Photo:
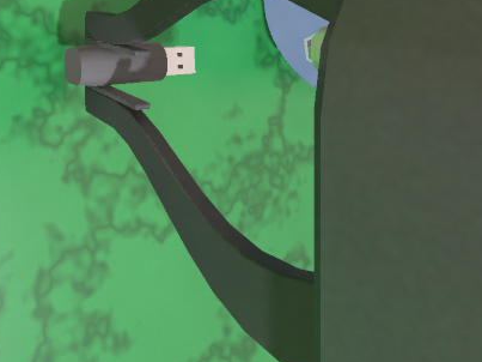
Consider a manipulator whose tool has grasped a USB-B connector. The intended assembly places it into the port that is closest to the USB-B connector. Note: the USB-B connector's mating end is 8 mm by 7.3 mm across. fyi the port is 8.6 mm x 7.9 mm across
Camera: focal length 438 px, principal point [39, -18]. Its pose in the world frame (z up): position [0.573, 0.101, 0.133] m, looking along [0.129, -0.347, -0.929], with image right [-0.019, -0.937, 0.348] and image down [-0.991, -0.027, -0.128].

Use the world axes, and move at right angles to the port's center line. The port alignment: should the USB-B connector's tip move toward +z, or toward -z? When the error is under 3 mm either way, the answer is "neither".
+z

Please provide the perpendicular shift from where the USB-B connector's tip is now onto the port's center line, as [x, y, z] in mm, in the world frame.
[0.1, 0.0, 4.4]
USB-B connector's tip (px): [187, 58]
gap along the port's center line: 52 mm
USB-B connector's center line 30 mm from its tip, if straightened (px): [102, 65]

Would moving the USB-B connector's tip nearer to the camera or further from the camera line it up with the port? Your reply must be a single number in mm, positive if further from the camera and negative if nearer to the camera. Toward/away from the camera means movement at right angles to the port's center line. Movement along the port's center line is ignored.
-4

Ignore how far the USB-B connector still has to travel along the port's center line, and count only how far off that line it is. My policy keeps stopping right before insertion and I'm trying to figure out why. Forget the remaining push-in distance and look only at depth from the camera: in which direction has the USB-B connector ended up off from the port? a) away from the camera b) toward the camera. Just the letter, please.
a
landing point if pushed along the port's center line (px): [306, 49]
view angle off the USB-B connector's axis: 51 degrees

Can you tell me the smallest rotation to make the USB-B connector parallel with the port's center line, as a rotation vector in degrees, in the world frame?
[0, 0, 1]
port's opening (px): [318, 49]
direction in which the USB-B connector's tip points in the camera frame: [0.94, 0.01, 0.35]

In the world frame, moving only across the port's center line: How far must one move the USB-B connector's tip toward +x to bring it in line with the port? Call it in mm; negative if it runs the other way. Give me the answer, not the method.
0
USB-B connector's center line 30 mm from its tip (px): [102, 64]
